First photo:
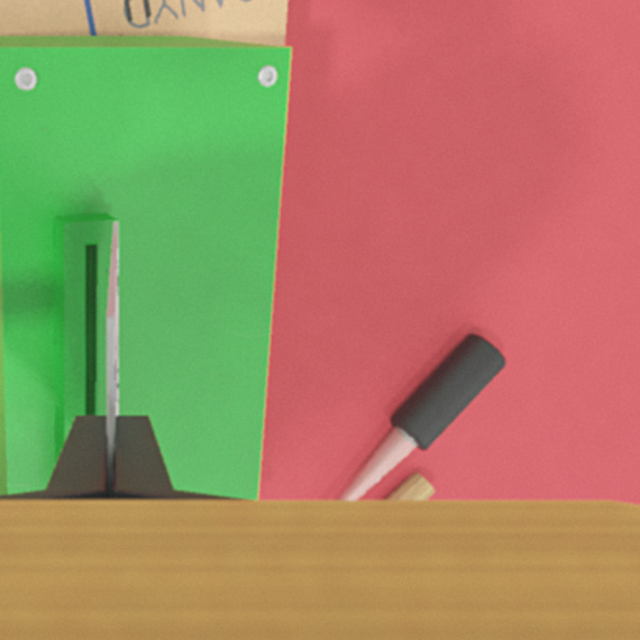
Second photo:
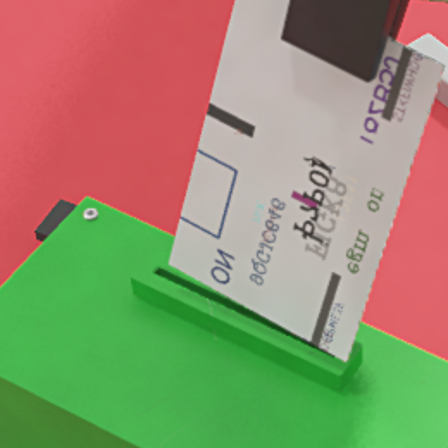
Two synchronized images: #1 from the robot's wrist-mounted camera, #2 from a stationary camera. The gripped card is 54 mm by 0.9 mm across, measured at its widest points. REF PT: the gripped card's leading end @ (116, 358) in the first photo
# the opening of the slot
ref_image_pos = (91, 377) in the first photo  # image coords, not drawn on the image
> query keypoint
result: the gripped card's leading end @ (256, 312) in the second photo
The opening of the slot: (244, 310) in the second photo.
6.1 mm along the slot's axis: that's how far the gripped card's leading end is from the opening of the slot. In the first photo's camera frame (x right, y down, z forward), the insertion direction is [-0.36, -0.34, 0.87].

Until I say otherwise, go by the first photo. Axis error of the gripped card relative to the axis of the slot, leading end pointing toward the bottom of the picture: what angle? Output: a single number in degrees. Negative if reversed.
6
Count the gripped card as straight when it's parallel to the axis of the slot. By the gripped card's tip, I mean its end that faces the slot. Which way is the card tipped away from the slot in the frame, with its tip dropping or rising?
dropping
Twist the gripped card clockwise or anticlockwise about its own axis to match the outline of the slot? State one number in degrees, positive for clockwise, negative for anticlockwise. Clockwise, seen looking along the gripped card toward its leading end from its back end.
0
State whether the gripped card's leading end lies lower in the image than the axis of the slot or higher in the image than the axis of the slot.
Higher
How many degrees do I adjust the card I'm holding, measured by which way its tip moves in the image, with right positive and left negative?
-21°
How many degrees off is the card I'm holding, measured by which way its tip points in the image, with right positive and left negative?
21°
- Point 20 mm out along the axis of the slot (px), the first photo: (127, 413)
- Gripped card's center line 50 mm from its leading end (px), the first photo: (114, 441)
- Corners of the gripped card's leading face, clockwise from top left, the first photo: (113, 229), (118, 229), (118, 478), (114, 478)
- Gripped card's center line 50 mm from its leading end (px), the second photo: (304, 147)
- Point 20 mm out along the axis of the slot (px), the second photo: (240, 259)
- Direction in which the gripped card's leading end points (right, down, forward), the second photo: [-0.28, 0.81, 0.52]
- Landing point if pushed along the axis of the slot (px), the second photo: (257, 326)
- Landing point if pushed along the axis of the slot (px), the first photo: (105, 348)
